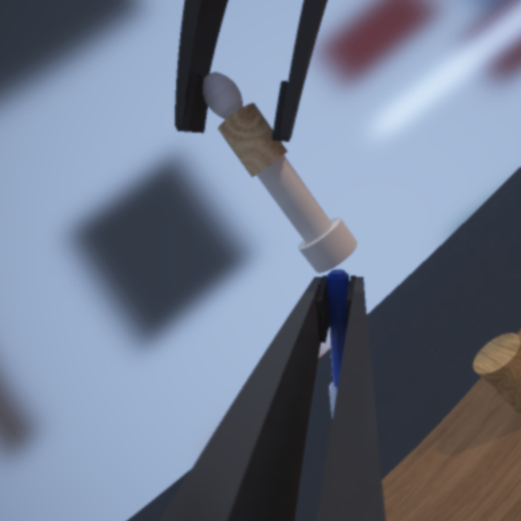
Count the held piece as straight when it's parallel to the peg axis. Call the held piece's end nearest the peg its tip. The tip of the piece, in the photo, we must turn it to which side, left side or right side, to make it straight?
left

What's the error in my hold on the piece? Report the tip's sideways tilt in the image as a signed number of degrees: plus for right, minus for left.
33°

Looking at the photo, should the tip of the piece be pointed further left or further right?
It should be pointed further left.

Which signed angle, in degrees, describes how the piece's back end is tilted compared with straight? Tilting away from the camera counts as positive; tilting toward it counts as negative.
-3°

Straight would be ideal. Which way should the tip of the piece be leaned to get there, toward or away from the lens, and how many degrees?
Toward the lens, 3°

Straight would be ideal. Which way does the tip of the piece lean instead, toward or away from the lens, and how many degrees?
Away from the lens, 3°

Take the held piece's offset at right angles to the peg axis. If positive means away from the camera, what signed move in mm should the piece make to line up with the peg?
+2.8 mm
